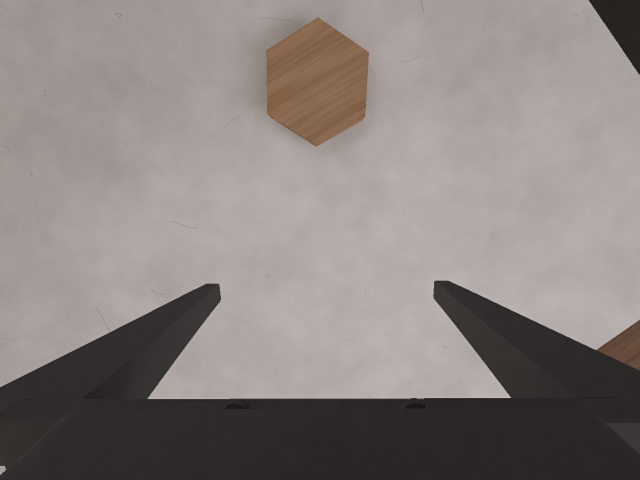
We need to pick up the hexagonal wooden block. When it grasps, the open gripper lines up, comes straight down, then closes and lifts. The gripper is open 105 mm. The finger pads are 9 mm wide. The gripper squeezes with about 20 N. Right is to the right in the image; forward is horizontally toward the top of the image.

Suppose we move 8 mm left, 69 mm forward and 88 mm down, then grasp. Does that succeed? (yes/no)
no

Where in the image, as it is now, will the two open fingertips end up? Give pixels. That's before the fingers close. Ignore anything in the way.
(245, 158) and (387, 154)

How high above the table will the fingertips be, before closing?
6 mm
